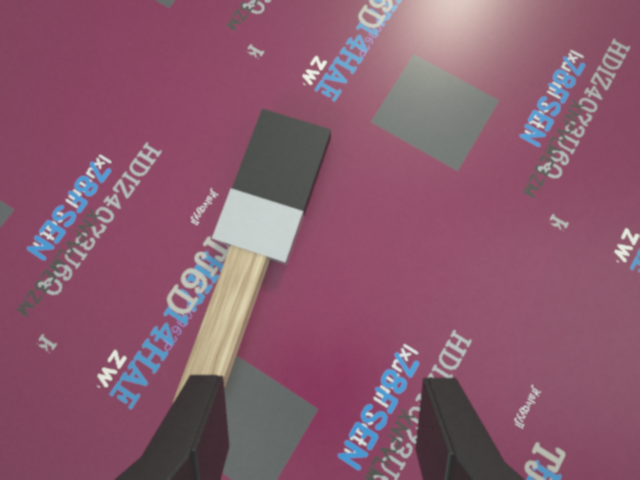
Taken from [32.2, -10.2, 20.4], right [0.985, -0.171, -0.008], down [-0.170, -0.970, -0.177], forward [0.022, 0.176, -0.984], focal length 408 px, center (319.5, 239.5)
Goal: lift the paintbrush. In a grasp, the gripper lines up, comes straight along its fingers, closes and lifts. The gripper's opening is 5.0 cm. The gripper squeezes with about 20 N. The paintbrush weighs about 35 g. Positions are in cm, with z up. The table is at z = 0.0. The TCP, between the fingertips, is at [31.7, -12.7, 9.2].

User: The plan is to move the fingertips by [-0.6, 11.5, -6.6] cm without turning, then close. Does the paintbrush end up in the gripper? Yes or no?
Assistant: No
